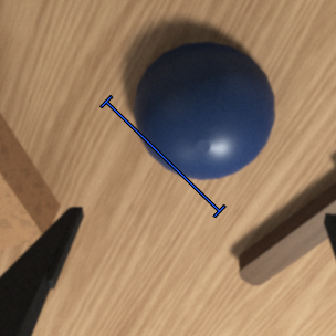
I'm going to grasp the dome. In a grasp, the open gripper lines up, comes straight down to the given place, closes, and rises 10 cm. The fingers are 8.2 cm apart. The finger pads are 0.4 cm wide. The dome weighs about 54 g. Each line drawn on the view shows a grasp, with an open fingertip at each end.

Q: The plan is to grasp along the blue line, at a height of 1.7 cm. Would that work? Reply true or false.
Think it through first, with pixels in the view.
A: Open fingertips: [106, 101] and [219, 211]
Way in: clear.
The fingers overlap it by 0.8 cm from their tips.
They meet a corner or a slope.
That's too steep for friction to hold.
Answer: false
